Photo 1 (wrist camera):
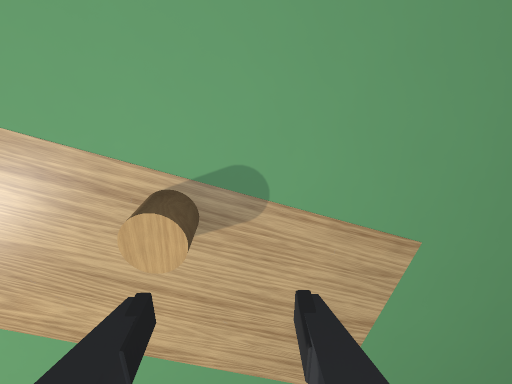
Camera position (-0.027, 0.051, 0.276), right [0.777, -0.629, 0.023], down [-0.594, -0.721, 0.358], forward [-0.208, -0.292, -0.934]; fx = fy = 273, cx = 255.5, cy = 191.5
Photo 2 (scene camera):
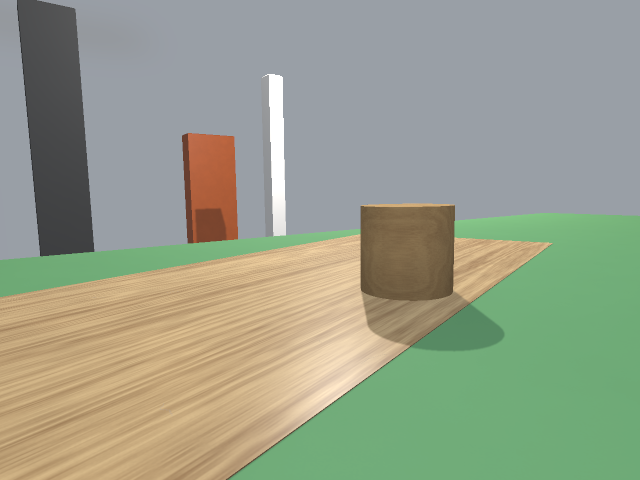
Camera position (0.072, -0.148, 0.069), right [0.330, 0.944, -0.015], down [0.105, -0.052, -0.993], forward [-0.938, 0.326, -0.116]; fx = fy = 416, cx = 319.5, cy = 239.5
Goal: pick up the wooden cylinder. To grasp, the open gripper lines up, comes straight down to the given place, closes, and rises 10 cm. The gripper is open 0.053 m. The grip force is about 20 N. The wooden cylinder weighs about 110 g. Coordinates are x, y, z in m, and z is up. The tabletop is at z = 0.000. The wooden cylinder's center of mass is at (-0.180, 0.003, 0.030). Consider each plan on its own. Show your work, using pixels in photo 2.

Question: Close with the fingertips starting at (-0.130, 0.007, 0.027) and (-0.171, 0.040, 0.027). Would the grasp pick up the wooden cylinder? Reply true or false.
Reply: Open fingertips: (456, 261) and (458, 249)
Their height above the table: 0.027 m
Way in: a finger hits the wooden cylinder at (448, 204).
Answer: false

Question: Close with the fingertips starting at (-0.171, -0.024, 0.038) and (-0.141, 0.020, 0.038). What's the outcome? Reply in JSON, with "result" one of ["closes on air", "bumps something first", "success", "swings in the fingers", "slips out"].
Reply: Open fingertips: (377, 238) and (462, 240)
Their height above the table: 0.038 m
Way in: a finger hits the wooden cylinder at (371, 206).
Answer: {"result": "bumps something first"}
